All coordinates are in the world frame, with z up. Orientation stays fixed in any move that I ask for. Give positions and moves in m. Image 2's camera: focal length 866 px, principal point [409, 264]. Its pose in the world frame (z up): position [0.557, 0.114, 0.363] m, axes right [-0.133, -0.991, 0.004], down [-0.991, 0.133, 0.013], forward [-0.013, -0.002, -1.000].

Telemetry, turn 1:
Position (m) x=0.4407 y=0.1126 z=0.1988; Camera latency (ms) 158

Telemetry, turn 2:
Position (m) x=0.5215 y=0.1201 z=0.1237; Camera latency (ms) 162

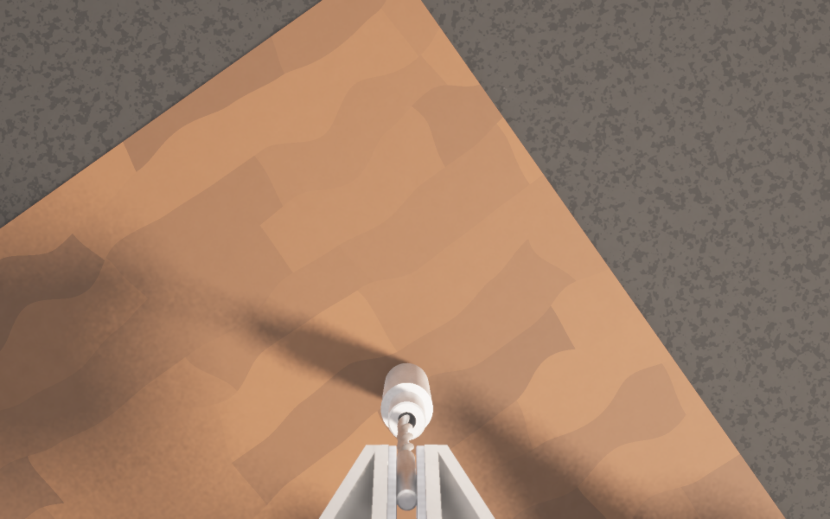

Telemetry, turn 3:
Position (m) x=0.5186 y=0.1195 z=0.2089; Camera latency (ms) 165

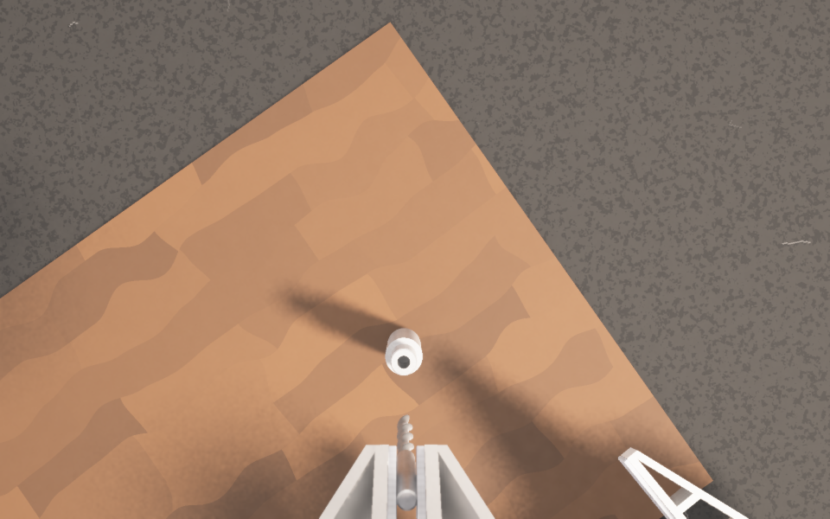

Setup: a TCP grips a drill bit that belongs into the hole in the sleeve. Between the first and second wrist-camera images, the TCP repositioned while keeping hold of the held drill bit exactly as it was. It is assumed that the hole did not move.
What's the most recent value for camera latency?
165 ms
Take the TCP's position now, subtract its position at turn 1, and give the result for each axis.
x=0.0779 y=0.0069 z=0.0101
